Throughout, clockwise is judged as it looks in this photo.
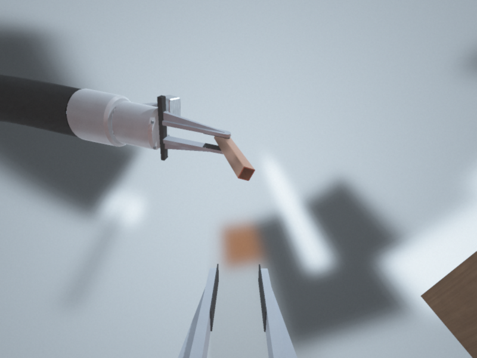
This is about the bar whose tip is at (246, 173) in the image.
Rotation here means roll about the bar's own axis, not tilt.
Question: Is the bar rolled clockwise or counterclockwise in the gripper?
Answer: clockwise
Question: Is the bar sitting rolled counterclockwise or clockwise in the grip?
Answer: clockwise
